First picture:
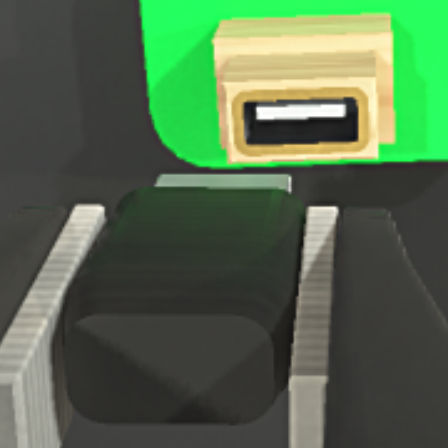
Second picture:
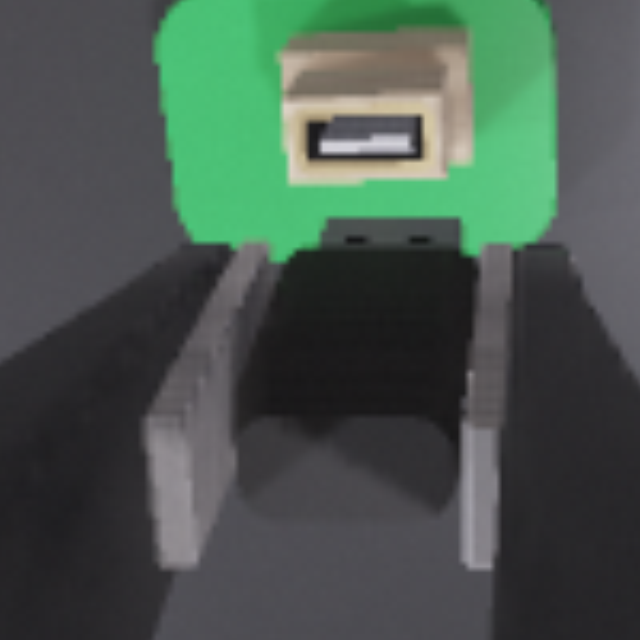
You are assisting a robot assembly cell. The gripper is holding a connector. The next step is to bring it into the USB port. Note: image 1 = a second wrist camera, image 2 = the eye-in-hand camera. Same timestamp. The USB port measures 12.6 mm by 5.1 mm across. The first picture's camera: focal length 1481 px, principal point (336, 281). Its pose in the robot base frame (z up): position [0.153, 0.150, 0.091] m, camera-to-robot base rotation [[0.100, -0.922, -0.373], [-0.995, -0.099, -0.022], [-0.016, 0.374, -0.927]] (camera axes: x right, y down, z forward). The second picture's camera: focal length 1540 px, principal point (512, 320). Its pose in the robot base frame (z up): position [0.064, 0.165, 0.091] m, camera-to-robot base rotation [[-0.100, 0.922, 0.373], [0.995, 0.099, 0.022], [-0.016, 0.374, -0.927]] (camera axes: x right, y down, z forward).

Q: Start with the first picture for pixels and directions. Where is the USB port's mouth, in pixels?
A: (300, 121)
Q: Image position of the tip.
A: (225, 197)
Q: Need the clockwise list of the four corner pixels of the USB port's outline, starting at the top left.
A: (242, 101), (357, 97), (359, 142), (245, 146)
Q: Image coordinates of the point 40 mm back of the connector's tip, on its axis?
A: (169, 369)
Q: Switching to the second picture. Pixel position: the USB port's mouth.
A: (364, 139)
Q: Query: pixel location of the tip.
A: (394, 240)
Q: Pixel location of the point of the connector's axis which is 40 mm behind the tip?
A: (344, 468)
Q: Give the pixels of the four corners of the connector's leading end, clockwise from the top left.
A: (324, 216), (462, 216), (463, 264), (327, 264)
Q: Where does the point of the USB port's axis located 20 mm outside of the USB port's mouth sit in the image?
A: (341, 196)
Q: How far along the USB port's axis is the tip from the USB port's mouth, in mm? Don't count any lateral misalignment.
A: 29 mm
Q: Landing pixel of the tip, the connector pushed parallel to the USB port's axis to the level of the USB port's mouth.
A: (418, 150)
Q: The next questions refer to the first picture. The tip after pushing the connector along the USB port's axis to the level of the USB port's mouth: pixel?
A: (248, 111)
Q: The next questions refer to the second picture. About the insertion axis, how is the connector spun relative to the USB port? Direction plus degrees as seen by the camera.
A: CW 2°
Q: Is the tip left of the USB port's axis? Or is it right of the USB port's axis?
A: Right
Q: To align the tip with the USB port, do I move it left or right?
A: Left
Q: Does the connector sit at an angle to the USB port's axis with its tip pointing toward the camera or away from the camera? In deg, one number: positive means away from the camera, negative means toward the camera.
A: -2
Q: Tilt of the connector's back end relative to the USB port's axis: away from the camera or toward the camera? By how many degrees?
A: Away, 2 deg
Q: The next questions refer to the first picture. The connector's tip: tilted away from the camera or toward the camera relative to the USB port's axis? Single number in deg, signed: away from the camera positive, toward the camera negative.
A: 2
